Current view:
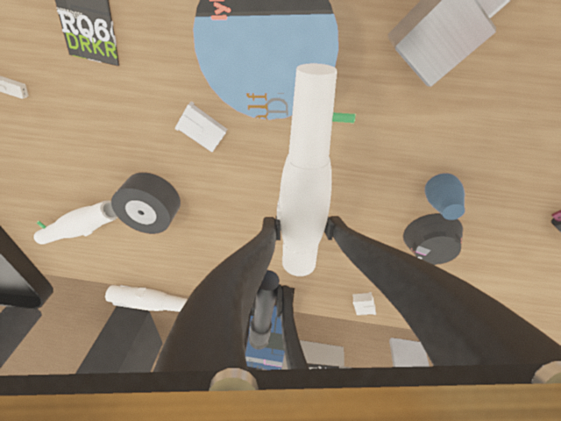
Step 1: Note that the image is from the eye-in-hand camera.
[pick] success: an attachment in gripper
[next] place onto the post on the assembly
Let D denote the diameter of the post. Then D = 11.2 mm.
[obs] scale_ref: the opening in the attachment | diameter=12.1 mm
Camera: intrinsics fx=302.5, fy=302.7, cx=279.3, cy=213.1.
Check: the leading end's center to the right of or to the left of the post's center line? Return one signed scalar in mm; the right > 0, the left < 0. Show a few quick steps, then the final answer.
Leading end at [298, 263], post at [268, 280]
Gap along the axis ≈ 3.6 mm
Pushed straight on, it lands at [297, 266]
Its miss has a component of 25.8 px to the right
Scale that way ≈ 2.0 px/mm
Offset = 25.8 / 2.0 = 12.9 mm
Final answer: 12.9

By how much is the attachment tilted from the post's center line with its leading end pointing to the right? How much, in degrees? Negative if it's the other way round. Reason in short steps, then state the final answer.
Leading end at [298, 263]
50 mm back along its center line: [306, 179]
If it were straight, that would be at [319, 196]
The difference has a component of 15.4 px to the left
At about 2.61 px/mm, that's 15.4 / 2.61 = 5.9 mm
Its tail end leans asin(5.9 / 50) = 7° that way, so its leading end points to the right
Final answer: 7

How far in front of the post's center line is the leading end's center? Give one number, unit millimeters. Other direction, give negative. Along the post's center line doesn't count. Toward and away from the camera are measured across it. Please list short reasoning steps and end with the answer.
Leading end at [298, 263], post at [268, 280]
Gap along the axis ≈ 3.6 mm
Pushed straight on, it lands at [297, 266]
Its miss has a component of 20.0 px away from the viewer
Scale that way ≈ 1.79 px/mm
Offset = 20.0 / 1.79 = 11.2 mm
Final answer: -11.2

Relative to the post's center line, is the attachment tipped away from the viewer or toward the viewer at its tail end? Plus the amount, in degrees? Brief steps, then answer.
If it were straight, the attachment would be seen about 31° from end-on
It's seen about 41° from end-on
Its tail end leans 41 - 31 = 10° away from the viewer, so its leading end points toward the viewer
Final answer: 10° away

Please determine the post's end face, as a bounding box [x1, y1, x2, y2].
[256, 269, 279, 290]

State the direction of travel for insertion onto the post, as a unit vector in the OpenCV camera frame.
[-0.10, 0.63, 0.77]
